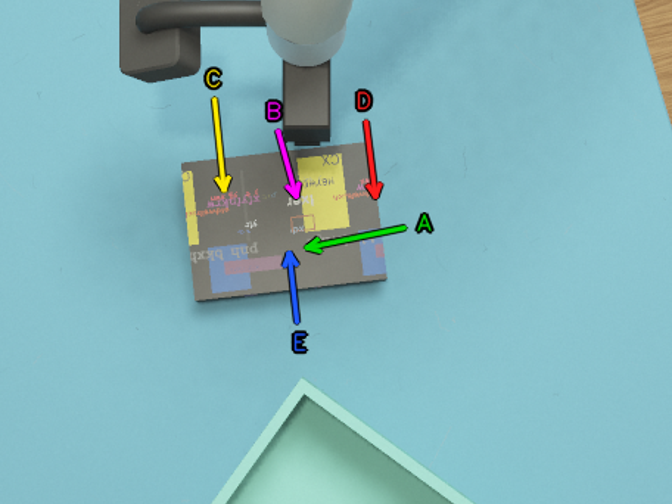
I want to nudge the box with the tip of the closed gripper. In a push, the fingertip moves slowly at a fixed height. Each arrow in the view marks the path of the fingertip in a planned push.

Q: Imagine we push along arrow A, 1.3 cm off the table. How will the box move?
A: It slides, and turns clockwise by about 15° (seen from above).
